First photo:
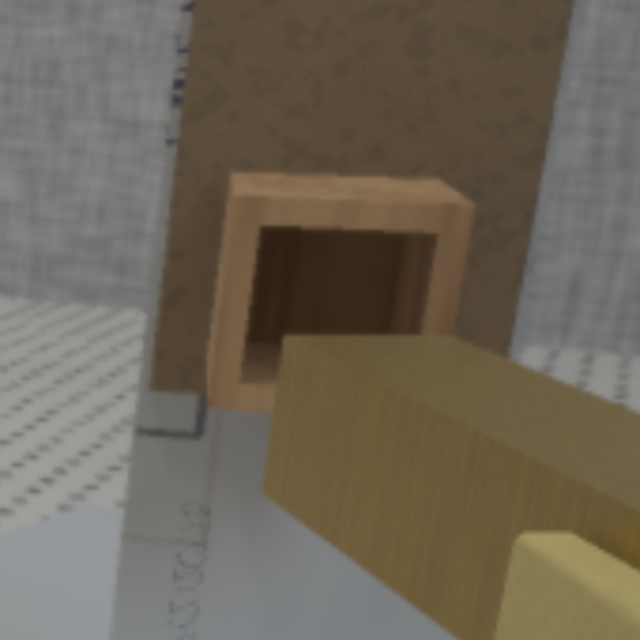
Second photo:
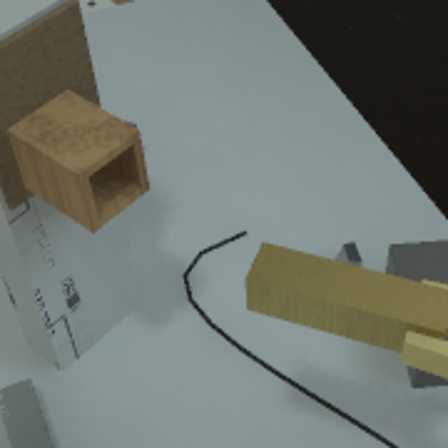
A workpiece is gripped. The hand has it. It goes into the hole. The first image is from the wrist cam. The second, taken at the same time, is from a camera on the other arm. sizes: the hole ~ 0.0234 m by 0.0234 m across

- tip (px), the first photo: (352, 414)
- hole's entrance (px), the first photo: (335, 310)
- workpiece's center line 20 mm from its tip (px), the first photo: (445, 466)
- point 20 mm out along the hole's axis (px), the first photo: (345, 333)
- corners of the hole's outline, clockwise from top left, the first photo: (260, 224), (438, 233), (411, 396), (239, 383)
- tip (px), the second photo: (254, 275)
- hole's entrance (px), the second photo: (116, 182)
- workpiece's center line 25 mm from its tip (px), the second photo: (323, 294)
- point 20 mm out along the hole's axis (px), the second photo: (153, 205)
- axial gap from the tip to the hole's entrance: 0.0720 m
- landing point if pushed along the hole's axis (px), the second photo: (111, 186)
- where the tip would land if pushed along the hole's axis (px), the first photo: (315, 310)
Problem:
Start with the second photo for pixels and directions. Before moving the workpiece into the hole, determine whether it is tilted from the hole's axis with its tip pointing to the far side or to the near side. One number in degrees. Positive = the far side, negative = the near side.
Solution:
-12
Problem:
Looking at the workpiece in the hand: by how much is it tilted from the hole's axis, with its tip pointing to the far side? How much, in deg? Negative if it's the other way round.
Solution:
-12
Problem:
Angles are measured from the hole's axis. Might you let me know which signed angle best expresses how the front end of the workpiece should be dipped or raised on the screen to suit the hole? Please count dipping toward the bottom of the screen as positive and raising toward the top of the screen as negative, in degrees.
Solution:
-16°
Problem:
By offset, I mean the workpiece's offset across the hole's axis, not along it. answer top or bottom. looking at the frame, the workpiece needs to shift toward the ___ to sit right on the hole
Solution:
top
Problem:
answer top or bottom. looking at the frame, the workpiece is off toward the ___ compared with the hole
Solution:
bottom
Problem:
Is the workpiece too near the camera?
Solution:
Yes
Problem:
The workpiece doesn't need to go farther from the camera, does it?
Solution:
Yes, it does.
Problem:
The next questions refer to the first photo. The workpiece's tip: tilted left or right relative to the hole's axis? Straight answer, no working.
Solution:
left
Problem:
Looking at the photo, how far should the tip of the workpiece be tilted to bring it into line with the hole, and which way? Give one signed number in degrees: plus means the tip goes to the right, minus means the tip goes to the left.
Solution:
20°
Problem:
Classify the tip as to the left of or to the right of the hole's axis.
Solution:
left
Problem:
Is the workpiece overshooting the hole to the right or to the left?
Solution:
left
